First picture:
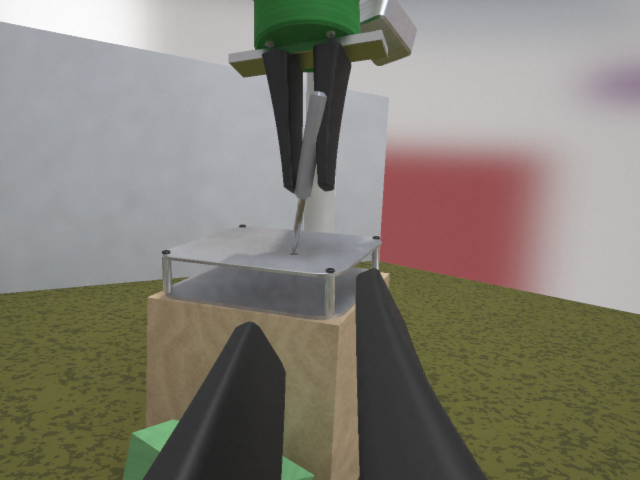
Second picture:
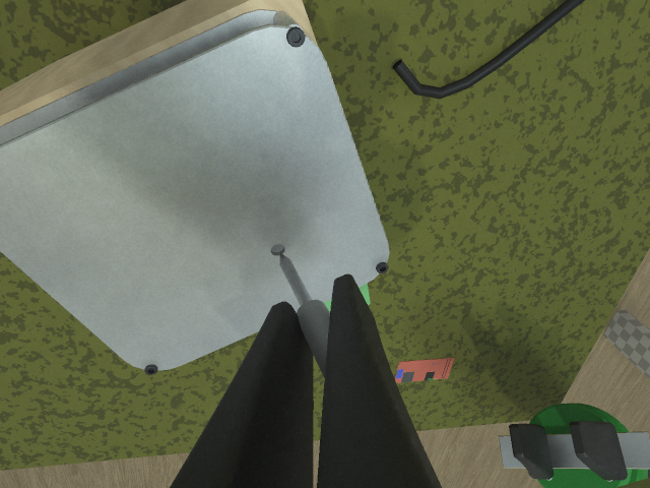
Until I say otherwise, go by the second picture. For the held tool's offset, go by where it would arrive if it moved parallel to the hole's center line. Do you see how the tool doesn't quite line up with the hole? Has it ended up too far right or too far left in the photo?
It's ended up too far right.
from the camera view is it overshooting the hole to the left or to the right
to the right
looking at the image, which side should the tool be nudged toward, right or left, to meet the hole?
left
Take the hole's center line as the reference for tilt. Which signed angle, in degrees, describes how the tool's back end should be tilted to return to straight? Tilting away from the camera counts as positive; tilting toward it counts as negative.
+5°
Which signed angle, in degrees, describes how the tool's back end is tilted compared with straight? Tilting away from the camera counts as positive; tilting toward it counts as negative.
-5°
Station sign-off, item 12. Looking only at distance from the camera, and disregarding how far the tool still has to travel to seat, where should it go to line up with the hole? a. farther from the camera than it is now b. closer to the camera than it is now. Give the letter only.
b
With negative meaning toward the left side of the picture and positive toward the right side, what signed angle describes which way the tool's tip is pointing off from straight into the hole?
-7°
